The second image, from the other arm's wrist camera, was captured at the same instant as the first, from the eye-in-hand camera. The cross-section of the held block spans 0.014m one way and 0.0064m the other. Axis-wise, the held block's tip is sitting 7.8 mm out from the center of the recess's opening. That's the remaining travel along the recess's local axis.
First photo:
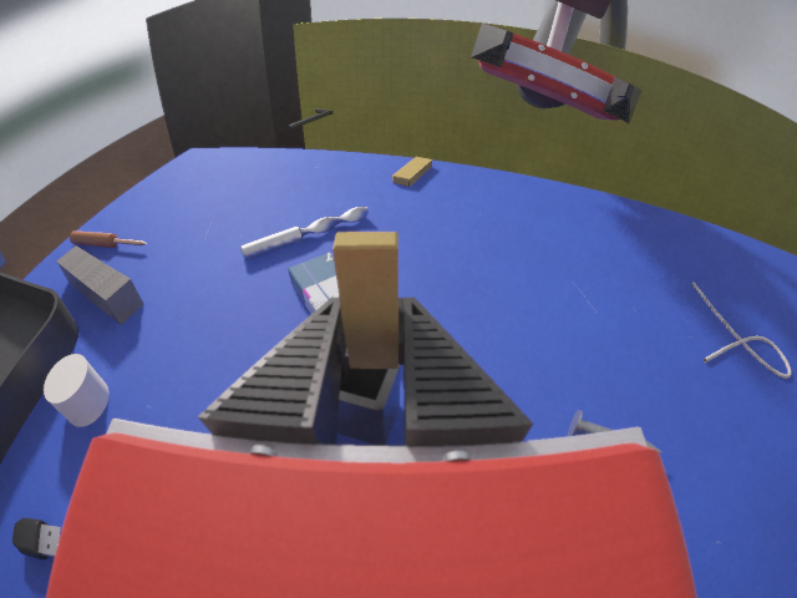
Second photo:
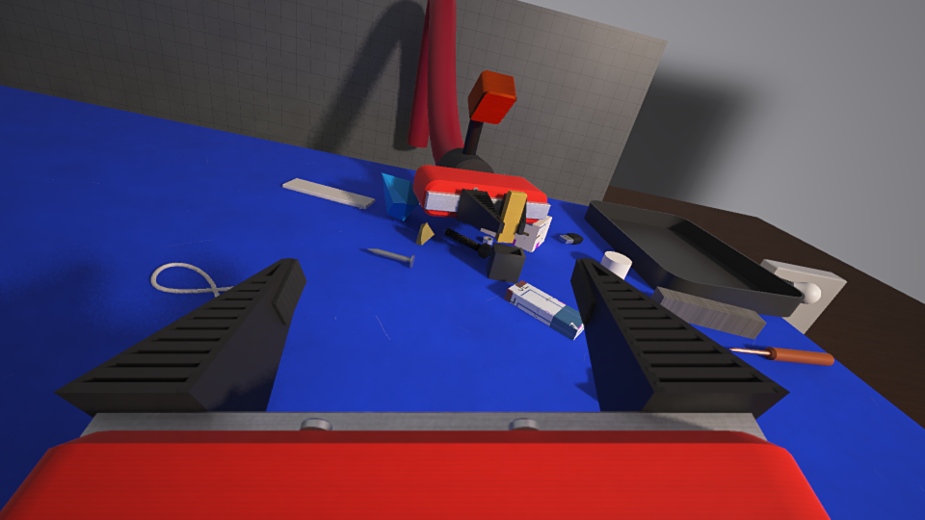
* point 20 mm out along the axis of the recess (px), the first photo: [344, 332]
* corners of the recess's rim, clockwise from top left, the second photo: [496, 244], [519, 248], [522, 255], [498, 251]
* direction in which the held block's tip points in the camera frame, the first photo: [0.00, 0.73, 0.69]
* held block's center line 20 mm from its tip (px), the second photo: [509, 219]
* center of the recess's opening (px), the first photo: [351, 375]
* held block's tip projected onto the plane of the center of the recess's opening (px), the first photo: [375, 376]
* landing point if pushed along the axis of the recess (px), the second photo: [501, 249]
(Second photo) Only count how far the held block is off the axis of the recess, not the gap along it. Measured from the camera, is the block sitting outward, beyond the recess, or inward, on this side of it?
Inward
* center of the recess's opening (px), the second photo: [509, 250]
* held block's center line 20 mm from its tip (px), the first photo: [371, 313]
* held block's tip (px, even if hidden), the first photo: [374, 361]
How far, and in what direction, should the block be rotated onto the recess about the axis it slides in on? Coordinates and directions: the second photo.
17 degrees clockwise
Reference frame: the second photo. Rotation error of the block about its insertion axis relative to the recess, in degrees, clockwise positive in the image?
-17
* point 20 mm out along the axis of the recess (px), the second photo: [515, 228]
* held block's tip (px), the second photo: [503, 241]
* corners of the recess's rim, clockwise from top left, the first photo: [329, 351], [389, 366], [375, 400], [313, 382]
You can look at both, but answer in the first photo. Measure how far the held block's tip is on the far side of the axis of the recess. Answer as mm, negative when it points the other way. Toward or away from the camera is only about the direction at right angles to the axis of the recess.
-1.5
